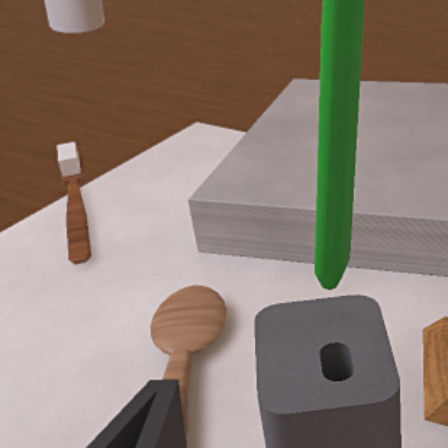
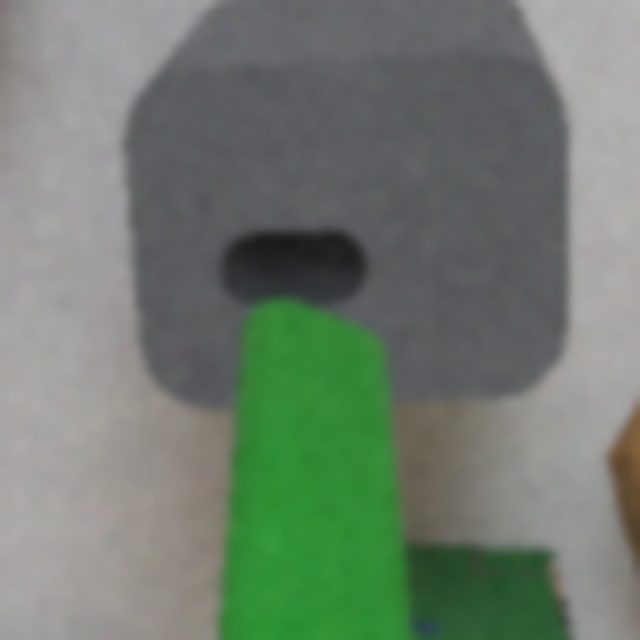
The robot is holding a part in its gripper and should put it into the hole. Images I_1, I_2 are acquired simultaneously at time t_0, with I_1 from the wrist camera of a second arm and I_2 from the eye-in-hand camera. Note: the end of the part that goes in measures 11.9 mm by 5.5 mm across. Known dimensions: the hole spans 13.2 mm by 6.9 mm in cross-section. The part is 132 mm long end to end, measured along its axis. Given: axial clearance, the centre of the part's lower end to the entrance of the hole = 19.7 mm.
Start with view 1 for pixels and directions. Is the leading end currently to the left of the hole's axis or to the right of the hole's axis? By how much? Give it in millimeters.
Right, 0.4 mm
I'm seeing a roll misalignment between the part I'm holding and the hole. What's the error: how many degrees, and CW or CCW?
23° CW
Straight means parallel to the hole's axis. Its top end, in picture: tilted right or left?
right
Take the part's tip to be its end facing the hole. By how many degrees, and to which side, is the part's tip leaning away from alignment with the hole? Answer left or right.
6 degrees, left
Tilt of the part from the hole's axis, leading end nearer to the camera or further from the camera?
Nearer
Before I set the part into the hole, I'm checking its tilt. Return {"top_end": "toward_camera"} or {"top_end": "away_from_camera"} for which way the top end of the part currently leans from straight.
{"top_end": "away_from_camera"}
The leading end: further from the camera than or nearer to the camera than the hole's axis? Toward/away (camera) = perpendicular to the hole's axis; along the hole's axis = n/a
Further
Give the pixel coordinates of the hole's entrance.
[336, 361]
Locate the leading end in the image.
[331, 280]
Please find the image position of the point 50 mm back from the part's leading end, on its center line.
[342, 37]
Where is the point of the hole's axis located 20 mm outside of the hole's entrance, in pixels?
[330, 287]
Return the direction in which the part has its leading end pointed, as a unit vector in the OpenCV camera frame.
[-0.03, 0.85, 0.52]
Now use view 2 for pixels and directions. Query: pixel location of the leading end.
[314, 330]
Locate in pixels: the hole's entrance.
[293, 268]
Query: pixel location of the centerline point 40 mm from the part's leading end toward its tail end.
[315, 553]
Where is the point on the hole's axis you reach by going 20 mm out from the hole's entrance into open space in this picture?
[281, 325]
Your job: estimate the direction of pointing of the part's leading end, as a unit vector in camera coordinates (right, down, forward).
[0.01, -0.48, 0.87]
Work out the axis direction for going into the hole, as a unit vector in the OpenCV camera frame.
[0.06, -0.39, 0.92]
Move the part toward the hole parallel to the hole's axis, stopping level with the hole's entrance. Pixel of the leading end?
[323, 274]
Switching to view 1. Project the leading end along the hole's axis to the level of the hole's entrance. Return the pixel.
[337, 353]
